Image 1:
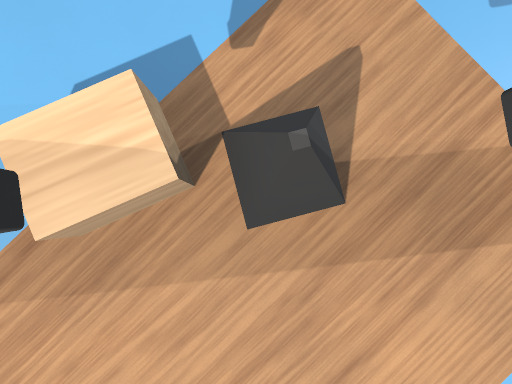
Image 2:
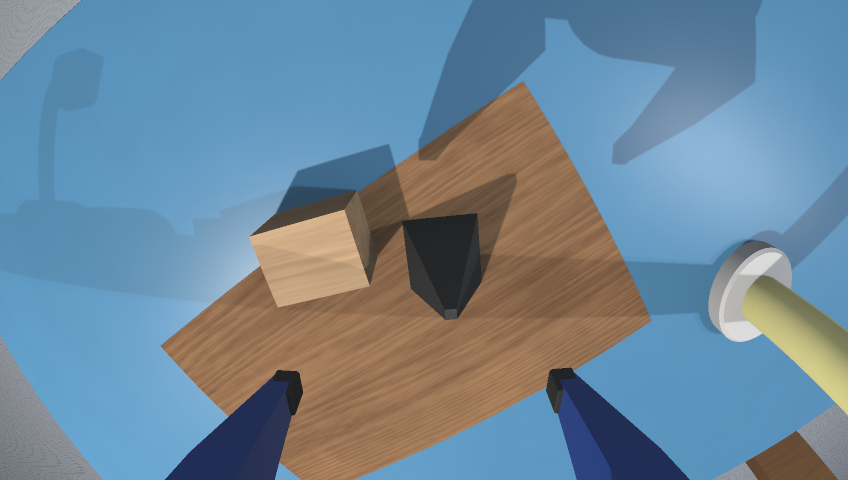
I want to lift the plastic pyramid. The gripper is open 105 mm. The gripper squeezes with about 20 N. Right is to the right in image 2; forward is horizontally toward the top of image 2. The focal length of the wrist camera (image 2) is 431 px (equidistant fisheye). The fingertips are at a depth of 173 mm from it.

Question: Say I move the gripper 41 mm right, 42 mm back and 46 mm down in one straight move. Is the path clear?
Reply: Yes

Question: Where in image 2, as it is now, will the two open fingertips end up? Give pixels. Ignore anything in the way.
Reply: (402, 393) and (583, 385)
